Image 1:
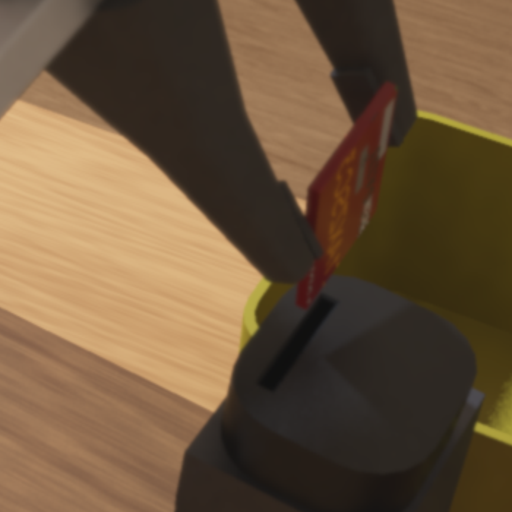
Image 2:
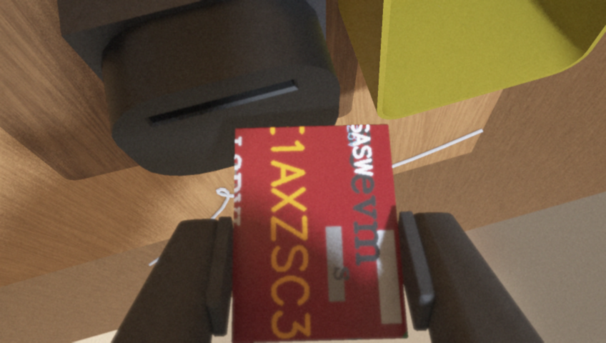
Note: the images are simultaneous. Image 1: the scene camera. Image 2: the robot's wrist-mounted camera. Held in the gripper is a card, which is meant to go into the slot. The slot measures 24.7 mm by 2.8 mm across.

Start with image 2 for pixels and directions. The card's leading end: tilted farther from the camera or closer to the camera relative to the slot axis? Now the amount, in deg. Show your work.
If it were straight, the card would be seen about 67° from end-on
It's seen about 65° from end-on
Its rear end leans 67 - 65 = 2° closer to the camera, so its leading end points farther from the camera
Answer: Farther, 2°

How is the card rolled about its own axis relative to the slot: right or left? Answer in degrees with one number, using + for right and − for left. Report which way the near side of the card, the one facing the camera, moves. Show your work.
Across its leading end, its midline runs from (236, 130) to (387, 126)
Matched to the slot, that would run from (236, 131) to (387, 124)
So it's rolled about 2° right
Answer: 2

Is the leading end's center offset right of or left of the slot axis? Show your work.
Leading end at (311, 128), slot at (223, 103)
Gap along the axis ≈ 8.8 mm
Pushed straight in, it lands at (297, 80)
Its miss has a component of 78.1 px right
Scale that way ≈ 6.06 px/mm
Offset = 78.1 / 6.06 = 12.9 mm
Answer: Right

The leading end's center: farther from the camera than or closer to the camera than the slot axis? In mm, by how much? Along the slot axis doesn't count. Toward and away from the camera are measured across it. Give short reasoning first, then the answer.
Image 2: leading end at (311, 128), slot at (223, 103)
Image 1: leading end at (336, 257), slot at (298, 341)
Let g be the gap along the axis, d the offset away from image 2's camera, and s the offset to the right in image 2
s ≈ 12.9 mm
In image 2 it looks 6.7 mm out along the axis: 0.88 g + 0.47 d - 0.04 s = 6.7
In image 1 it looks 2.5 mm across the axis (right is positive): 0.96 d + 0.28 s = 2.5
Solving: g = 8.8 mm, d = -1.2 mm
Answer: Closer, 1.2 mm
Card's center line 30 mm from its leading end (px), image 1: (352, 143)
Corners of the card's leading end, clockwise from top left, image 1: (365, 206), (376, 211), (306, 311), (295, 305)
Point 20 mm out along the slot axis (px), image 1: (321, 256)
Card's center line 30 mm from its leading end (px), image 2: (319, 325)
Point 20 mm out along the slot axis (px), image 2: (249, 217)
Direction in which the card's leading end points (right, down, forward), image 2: [-0.03, -0.95, 0.32]
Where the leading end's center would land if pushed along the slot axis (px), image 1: (326, 294)
